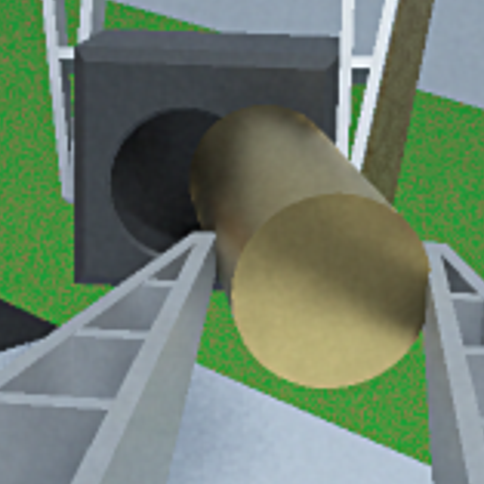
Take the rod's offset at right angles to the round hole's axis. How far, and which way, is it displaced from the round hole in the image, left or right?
13.3 mm right

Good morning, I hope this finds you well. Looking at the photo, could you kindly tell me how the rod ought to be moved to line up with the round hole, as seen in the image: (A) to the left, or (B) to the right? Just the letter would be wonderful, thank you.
A

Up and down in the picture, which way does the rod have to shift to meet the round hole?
Down

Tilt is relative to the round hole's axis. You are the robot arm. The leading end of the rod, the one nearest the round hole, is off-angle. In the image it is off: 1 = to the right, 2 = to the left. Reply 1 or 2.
2

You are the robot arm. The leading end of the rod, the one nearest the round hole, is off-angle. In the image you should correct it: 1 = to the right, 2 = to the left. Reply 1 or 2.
1
